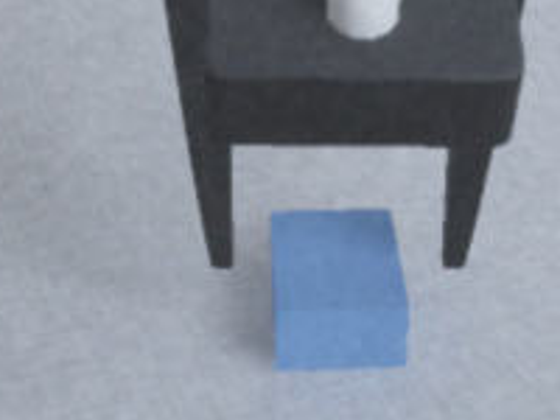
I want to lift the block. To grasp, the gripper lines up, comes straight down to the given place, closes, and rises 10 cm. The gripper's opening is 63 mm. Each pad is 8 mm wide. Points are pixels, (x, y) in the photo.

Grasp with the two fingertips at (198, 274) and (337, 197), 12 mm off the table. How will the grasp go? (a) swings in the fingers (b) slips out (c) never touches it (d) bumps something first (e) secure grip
b
